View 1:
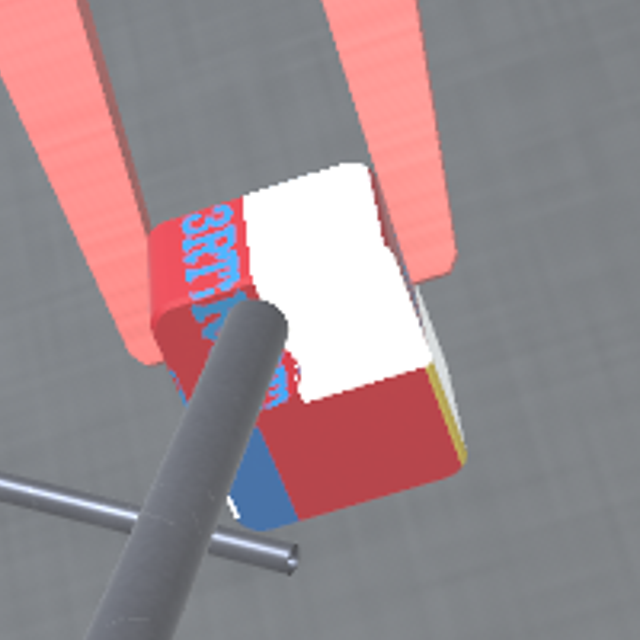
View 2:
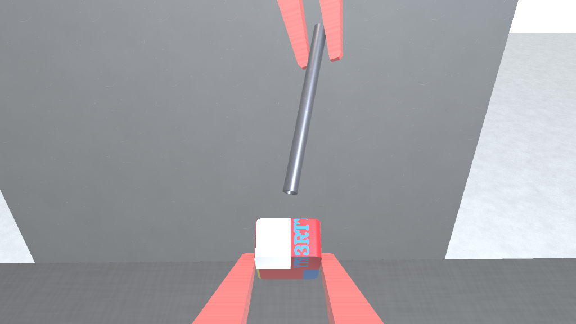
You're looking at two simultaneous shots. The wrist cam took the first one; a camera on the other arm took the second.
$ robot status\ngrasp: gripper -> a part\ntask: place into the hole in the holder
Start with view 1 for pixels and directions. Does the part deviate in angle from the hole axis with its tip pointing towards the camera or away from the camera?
away
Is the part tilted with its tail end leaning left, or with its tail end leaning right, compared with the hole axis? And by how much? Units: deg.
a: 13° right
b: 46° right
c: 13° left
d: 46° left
c
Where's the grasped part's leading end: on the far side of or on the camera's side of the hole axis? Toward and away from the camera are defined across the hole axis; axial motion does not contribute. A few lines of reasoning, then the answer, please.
View 1: tip at (257, 327), hole at (260, 376)
View 2: tip at (290, 192), hole at (298, 229)
Let g be the gap along the axis, d the offset away from view 1's camera, and s the offset to the right in view 1
s ≈ 0.2 mm
In view 1 it looks -4.8 mm out along the axis: 0.6 g + 0.8 d = -4.8
In view 2 it looks 15.2 mm out along the axis: 0.93 g - 0.36 d - 0.08 s = 15.2
Solving: g = 10.9 mm, d = -14.2 mm
So: camera's side
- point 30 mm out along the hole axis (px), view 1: (281, 564)
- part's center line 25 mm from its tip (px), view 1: (206, 450)
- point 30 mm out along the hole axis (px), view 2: (297, 169)
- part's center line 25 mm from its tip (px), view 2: (300, 137)
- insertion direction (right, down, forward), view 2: [0.00, 0.86, -0.52]
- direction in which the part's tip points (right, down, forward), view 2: [-0.18, 0.93, -0.31]
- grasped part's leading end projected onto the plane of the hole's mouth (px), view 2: (290, 216)
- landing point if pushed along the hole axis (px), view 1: (250, 266)
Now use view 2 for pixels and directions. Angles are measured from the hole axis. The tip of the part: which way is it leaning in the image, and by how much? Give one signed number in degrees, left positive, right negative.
11°
